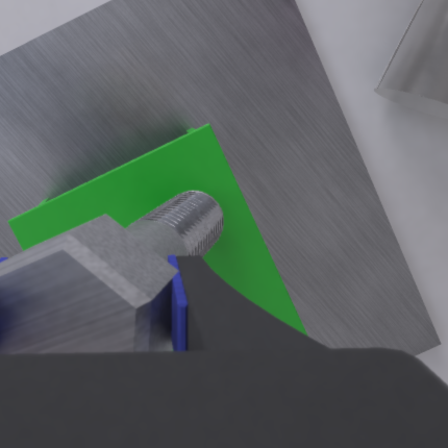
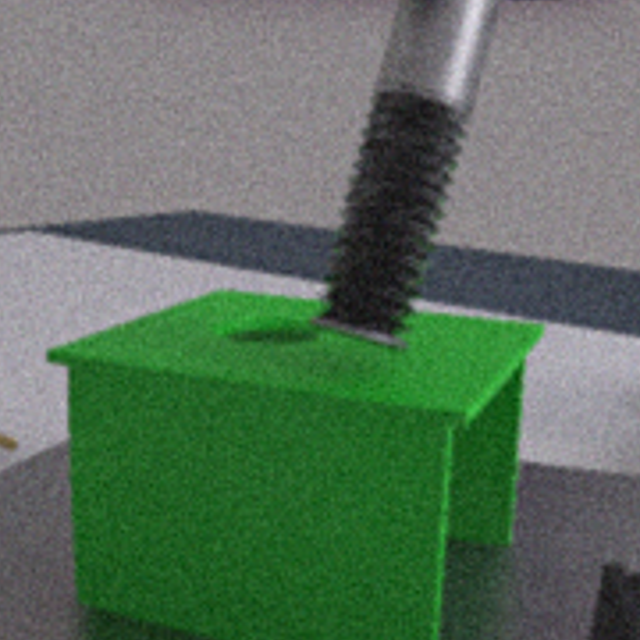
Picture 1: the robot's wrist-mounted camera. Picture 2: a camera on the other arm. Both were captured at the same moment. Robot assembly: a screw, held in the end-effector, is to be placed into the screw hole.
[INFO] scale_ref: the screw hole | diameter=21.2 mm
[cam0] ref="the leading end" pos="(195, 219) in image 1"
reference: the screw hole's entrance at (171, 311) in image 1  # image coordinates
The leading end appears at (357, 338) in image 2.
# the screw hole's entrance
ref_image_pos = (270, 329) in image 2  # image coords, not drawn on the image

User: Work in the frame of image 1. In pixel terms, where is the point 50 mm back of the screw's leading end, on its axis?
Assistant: (146, 261)

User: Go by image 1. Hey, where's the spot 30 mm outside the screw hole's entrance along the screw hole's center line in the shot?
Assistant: (177, 347)

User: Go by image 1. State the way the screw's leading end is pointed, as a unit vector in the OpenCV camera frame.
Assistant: [0.32, -0.16, 0.93]

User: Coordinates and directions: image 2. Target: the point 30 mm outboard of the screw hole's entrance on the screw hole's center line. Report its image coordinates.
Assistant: (274, 189)

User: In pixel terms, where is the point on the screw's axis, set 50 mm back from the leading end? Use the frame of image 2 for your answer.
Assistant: (427, 86)

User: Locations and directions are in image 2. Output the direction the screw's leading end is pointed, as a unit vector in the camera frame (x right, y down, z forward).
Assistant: [-0.27, 0.96, -0.11]

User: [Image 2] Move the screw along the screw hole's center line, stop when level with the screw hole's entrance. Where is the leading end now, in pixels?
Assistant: (356, 367)

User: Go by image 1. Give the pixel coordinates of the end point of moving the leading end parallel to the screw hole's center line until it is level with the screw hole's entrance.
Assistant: (193, 215)

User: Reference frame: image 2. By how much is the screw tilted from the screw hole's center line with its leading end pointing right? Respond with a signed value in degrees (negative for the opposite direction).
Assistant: -14

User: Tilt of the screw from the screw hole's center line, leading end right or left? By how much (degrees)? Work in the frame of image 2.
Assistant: Left, 14 deg

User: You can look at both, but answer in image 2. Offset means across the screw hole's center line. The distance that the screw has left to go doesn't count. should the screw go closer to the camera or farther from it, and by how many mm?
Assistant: farther from the camera, 30 mm

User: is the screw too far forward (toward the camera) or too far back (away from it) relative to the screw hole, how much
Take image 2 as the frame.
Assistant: too far forward, 30 mm

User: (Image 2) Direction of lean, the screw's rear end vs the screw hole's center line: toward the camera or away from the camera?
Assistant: Away

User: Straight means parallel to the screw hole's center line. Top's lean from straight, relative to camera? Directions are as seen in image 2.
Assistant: 14° away from the camera.

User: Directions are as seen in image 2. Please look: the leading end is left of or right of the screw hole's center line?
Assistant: Right

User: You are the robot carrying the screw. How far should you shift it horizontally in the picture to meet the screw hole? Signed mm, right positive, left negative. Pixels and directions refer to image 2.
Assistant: -17 mm
